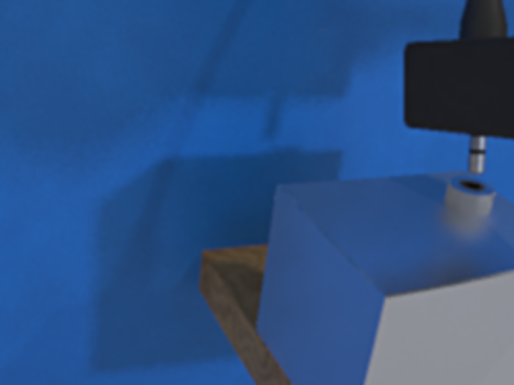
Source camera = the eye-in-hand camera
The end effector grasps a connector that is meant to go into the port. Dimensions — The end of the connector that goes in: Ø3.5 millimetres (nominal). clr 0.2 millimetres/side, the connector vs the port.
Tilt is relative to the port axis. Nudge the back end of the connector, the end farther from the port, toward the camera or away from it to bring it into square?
Toward the camera
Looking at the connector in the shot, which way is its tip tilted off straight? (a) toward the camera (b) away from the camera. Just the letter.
a
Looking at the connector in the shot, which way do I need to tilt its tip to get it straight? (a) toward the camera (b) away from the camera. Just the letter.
b
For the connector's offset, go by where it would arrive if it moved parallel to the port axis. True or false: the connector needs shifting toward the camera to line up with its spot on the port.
False
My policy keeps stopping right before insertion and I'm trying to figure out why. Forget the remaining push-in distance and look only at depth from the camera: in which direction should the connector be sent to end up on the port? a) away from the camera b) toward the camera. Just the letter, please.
a
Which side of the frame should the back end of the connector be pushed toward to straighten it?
Right
